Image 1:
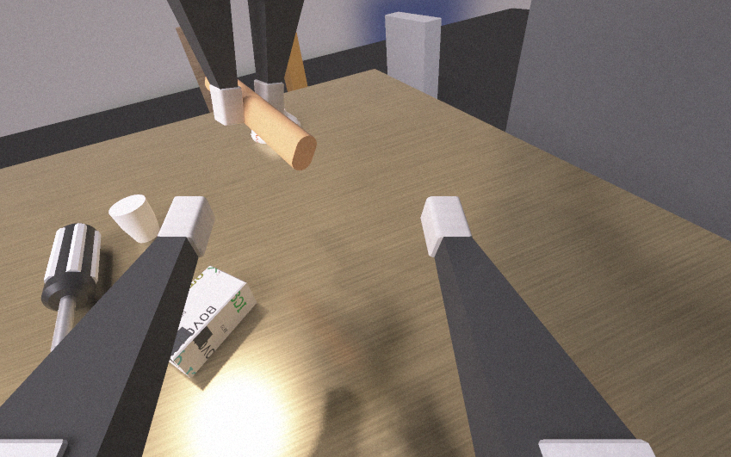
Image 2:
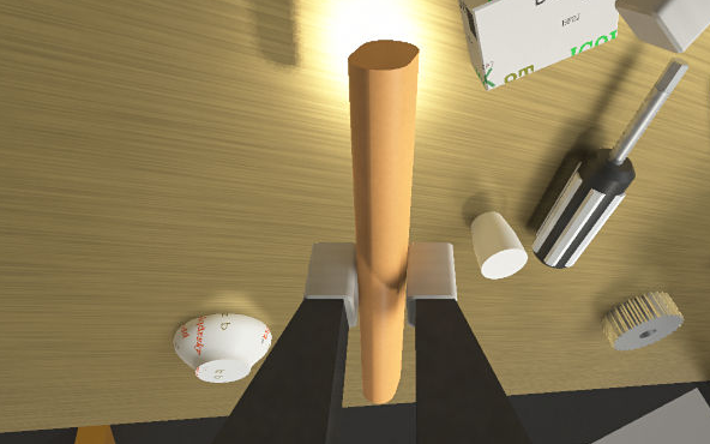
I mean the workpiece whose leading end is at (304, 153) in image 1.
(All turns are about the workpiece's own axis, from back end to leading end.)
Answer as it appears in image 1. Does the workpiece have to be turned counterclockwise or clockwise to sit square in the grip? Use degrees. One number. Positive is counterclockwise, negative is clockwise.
15
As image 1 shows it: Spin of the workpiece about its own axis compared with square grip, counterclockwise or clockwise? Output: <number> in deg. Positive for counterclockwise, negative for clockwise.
-15
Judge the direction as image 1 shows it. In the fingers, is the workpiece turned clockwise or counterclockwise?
clockwise
